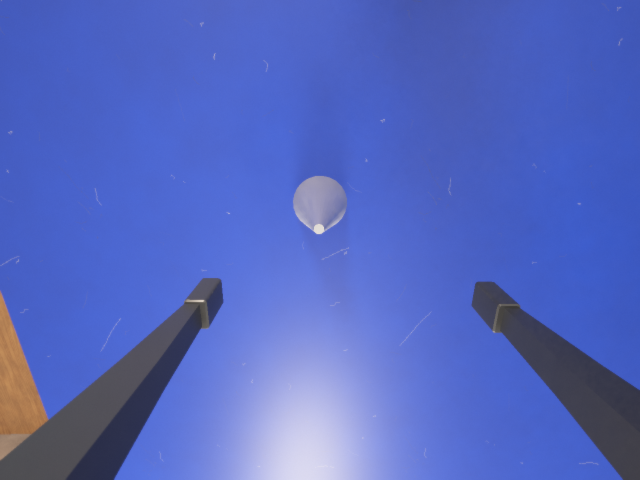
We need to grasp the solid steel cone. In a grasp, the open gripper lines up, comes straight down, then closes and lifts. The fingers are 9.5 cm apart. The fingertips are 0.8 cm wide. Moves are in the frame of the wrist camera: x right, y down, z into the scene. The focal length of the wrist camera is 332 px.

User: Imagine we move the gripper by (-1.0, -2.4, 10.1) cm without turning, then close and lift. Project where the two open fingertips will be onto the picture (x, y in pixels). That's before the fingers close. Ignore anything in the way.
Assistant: (251, 233) and (390, 235)

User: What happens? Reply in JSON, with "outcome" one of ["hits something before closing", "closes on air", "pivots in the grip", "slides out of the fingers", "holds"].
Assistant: {"outcome": "slides out of the fingers"}
